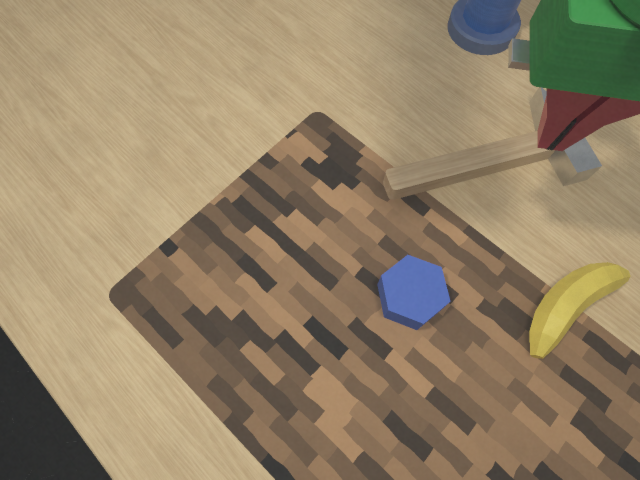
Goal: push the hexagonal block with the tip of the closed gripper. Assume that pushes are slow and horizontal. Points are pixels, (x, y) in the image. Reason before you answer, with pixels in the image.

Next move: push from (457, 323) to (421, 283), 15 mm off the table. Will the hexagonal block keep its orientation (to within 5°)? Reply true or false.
Center of mass: (412, 292)
Looking along the push, its line passes 14 mm right of the center of mass.
Pushing on the right turns it counterclockwise.
Answer: false
